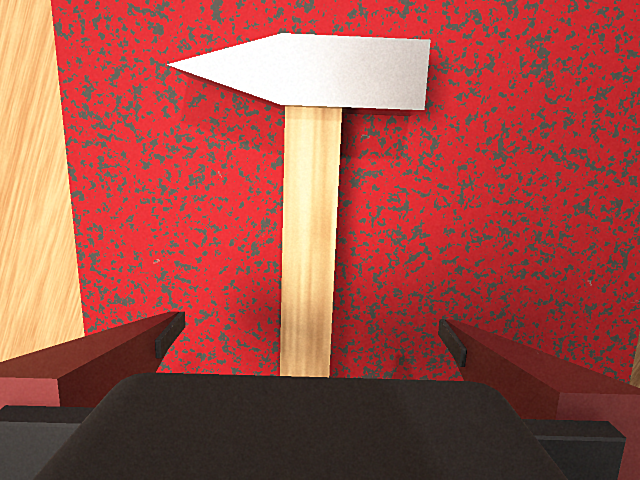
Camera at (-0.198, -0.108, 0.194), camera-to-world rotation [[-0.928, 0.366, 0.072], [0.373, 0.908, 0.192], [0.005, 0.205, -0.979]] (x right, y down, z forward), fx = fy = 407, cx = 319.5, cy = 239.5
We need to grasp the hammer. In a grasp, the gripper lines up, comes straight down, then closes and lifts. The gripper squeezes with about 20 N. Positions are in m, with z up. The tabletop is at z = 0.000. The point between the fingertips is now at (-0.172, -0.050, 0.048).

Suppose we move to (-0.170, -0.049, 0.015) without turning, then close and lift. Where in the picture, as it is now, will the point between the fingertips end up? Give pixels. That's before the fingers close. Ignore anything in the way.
(309, 298)

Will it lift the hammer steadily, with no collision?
No.

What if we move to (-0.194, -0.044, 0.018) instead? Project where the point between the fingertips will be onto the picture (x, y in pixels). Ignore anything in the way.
(362, 291)

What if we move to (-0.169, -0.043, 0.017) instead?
(312, 311)

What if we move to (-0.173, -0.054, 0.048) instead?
(310, 313)

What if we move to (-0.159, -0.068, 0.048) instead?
(261, 294)
